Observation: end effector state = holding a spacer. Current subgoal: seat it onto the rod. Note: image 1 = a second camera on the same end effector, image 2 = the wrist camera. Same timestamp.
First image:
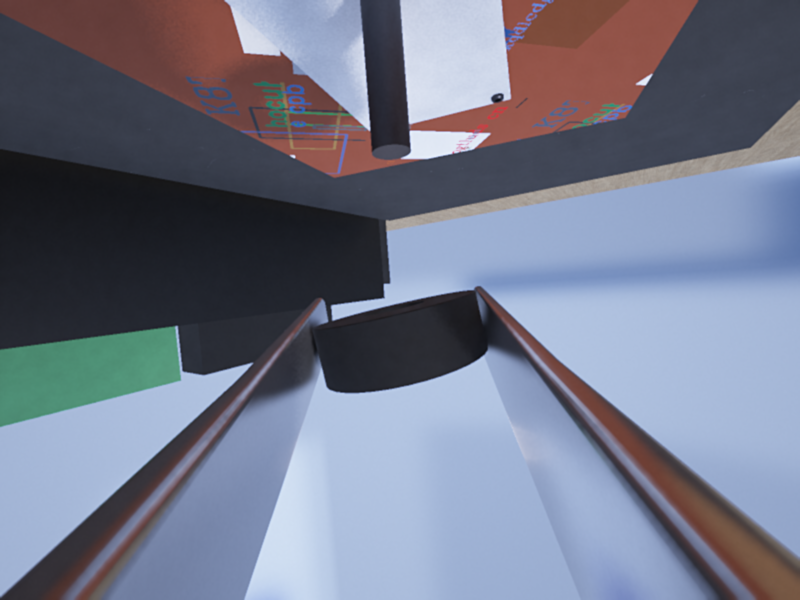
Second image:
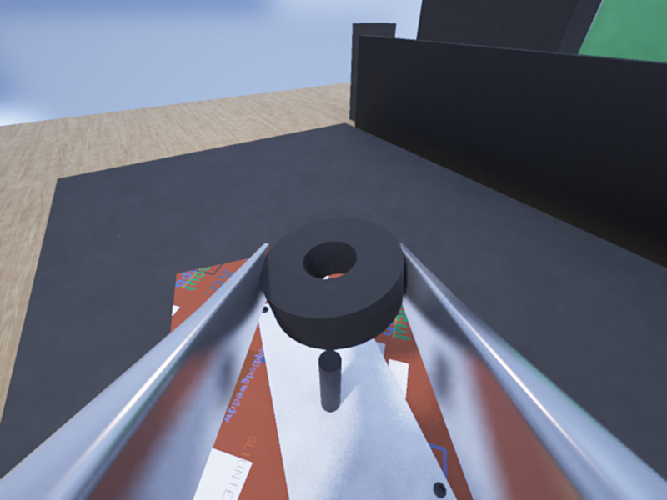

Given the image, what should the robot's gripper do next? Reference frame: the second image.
Swing the spacer's tail end 9° to the right, pivoting on its leading end. Shift the spacer 2.9 mm to the left and 3.0 mm nearer to the camera. Then guide it straight on.
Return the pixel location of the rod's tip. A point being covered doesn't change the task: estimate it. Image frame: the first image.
(391, 152)
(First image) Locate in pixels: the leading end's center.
(393, 308)
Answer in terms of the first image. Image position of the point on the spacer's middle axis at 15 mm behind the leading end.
(405, 357)
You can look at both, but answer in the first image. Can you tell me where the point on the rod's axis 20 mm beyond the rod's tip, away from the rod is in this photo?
(397, 224)
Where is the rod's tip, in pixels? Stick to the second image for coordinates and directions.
(329, 360)
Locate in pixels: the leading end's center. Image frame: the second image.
(336, 291)
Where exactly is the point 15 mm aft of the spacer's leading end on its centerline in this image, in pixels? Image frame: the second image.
(330, 261)
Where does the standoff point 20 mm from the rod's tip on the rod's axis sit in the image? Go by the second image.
(329, 335)
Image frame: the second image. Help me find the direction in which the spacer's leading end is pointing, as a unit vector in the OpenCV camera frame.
[0.15, 0.76, 0.64]
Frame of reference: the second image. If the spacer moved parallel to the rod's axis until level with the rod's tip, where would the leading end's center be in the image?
(336, 354)
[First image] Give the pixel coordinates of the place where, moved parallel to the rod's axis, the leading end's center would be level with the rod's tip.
(382, 157)
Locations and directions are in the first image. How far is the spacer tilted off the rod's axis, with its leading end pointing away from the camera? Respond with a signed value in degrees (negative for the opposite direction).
1
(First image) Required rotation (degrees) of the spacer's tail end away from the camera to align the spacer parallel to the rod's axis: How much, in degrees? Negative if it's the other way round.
1
